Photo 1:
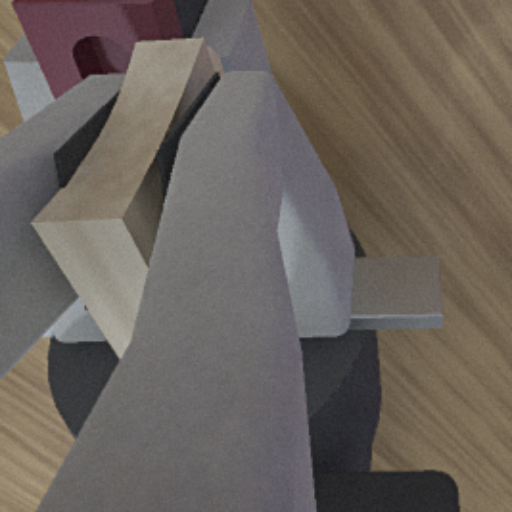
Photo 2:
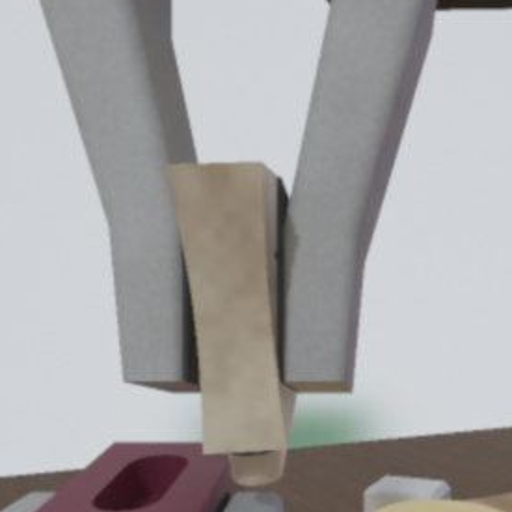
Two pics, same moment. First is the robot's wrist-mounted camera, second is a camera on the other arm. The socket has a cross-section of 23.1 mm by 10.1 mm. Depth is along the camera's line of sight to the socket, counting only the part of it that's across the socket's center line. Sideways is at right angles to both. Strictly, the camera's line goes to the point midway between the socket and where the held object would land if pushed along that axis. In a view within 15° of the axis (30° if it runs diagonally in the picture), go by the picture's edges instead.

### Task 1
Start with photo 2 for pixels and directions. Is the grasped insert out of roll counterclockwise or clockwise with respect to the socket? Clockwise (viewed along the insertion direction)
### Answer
Counterclockwise

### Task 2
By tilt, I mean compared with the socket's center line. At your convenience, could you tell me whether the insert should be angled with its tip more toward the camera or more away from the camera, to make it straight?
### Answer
Away

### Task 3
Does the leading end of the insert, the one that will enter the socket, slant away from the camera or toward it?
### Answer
toward

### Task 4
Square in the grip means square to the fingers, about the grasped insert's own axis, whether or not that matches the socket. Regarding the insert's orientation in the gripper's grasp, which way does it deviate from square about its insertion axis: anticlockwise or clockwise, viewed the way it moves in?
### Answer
Anticlockwise

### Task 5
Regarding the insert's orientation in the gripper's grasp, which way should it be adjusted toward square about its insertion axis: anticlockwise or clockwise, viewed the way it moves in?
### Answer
Clockwise

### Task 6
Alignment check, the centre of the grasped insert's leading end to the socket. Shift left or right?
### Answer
Left

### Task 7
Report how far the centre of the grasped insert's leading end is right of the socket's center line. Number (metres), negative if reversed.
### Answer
0.0181

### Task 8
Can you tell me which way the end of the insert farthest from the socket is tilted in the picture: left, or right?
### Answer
Left

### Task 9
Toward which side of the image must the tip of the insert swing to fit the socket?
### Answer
Left

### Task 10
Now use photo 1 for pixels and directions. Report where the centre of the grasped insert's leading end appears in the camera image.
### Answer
(209, 87)

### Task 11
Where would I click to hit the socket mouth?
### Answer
(112, 86)

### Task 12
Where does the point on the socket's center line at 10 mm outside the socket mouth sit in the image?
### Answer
(93, 125)

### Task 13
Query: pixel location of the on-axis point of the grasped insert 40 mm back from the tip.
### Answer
(129, 286)

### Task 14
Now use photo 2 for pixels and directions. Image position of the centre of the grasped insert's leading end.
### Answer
(261, 462)

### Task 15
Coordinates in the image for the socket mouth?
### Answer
(143, 480)

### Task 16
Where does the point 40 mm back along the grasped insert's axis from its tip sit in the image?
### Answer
(234, 188)

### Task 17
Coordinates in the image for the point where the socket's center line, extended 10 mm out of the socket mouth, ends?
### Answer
(135, 418)

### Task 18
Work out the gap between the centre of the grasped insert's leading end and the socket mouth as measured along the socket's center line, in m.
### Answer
0.0024 m

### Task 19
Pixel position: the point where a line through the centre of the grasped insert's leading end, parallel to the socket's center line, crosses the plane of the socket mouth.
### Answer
(262, 476)

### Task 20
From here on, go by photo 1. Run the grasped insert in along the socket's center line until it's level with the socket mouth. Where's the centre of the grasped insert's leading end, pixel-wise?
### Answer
(212, 78)
